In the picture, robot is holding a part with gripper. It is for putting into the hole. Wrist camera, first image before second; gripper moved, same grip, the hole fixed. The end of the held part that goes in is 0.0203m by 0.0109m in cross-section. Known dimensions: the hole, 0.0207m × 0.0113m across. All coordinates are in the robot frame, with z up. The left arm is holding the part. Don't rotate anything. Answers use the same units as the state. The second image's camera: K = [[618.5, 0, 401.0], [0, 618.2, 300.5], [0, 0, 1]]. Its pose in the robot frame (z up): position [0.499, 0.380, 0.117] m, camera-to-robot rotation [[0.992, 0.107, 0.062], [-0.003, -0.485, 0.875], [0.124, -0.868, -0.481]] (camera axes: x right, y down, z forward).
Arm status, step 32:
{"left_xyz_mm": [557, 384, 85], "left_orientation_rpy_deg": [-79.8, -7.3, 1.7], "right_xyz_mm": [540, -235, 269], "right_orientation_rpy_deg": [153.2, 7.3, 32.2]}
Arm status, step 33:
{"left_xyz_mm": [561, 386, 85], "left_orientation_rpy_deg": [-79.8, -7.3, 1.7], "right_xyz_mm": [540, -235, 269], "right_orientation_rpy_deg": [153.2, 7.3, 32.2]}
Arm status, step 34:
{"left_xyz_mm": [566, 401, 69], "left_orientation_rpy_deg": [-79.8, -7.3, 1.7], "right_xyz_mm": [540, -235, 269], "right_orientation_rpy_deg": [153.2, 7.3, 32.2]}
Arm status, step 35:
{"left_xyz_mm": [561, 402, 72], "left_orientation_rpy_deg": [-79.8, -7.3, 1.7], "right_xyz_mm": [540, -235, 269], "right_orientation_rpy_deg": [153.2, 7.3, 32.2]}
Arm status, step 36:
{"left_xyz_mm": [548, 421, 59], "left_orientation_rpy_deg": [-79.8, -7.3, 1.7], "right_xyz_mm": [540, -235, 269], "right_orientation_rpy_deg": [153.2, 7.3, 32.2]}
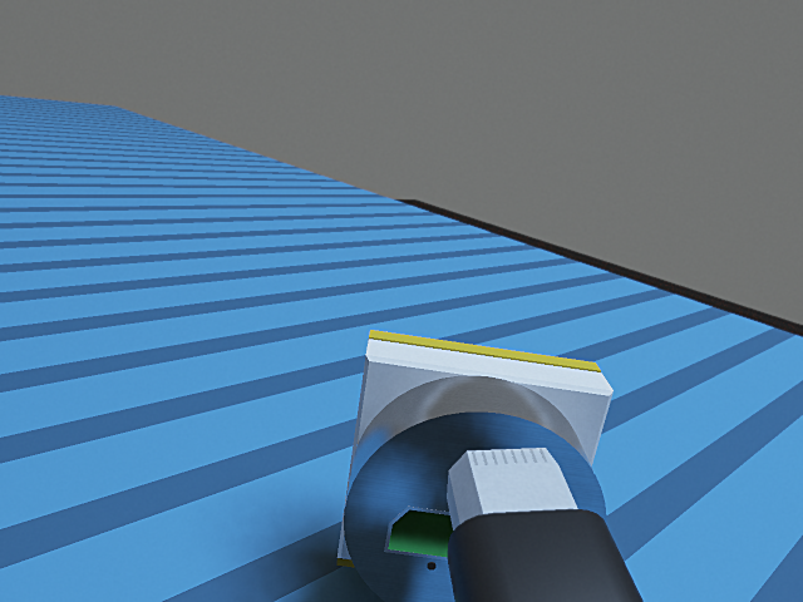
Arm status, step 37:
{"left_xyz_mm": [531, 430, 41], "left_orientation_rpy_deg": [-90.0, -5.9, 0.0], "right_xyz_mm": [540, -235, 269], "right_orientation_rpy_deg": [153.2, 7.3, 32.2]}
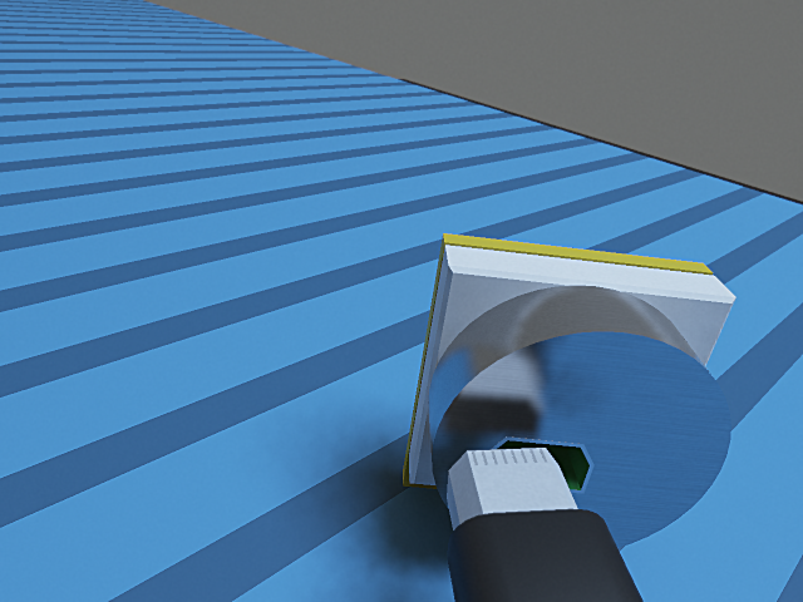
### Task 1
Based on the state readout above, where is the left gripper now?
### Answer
[531, 430, 41]
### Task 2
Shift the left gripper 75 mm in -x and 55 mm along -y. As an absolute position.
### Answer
[456, 375, 41]
